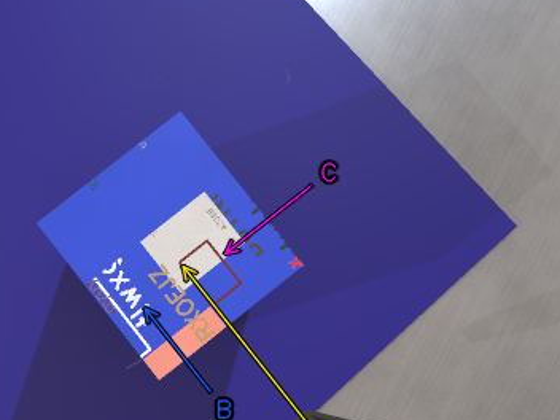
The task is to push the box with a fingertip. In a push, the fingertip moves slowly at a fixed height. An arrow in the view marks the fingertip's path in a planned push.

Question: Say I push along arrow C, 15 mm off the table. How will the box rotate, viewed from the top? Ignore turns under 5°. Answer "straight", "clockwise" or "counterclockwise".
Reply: clockwise
